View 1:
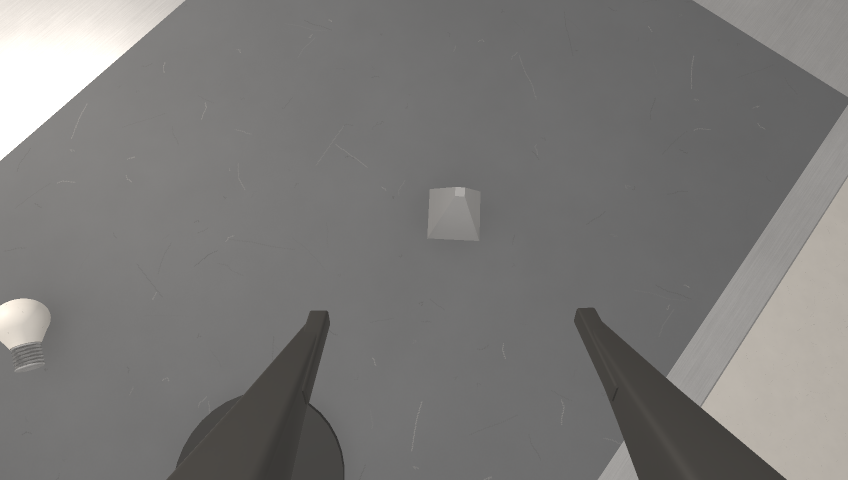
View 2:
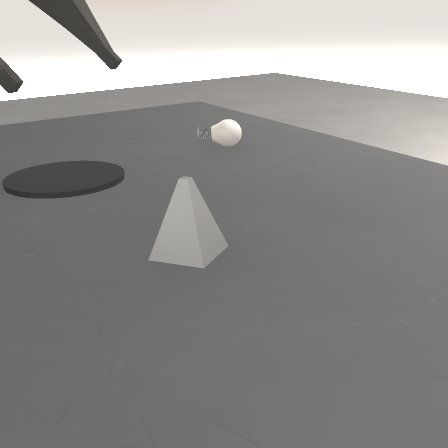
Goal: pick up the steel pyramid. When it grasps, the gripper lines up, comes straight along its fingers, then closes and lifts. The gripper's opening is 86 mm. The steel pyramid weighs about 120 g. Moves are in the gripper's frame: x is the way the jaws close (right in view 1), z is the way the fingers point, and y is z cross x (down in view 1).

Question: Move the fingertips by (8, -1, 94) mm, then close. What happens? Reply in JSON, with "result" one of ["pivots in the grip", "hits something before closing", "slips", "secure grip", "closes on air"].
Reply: {"result": "secure grip"}
